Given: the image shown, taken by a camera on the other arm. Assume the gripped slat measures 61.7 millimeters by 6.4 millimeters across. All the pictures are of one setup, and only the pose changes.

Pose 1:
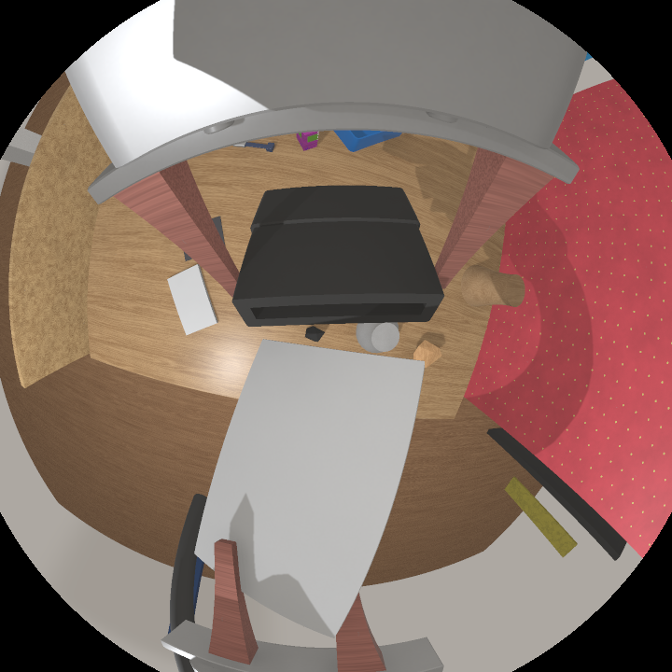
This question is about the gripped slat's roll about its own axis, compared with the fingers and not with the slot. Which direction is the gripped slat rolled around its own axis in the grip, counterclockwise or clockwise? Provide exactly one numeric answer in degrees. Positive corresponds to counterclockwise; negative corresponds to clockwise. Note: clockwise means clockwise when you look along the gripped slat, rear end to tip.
+19
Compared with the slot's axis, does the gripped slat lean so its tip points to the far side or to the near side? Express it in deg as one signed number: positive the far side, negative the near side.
-2
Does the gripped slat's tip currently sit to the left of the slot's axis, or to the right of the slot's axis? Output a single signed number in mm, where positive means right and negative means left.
-2
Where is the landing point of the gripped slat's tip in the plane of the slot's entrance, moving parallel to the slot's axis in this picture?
(333, 318)

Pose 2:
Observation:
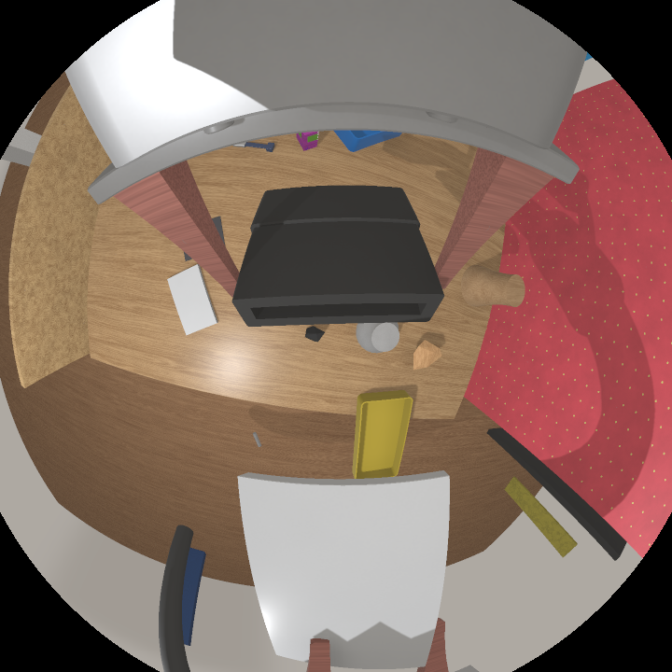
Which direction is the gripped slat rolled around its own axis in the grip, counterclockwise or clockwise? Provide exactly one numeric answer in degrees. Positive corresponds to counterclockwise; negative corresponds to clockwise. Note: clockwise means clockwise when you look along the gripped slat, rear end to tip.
+18
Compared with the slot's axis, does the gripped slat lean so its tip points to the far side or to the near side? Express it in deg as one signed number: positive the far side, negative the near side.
-8
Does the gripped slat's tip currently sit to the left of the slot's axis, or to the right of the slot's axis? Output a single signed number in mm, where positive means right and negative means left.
-3
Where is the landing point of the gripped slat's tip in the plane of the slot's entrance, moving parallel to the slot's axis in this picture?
(331, 310)
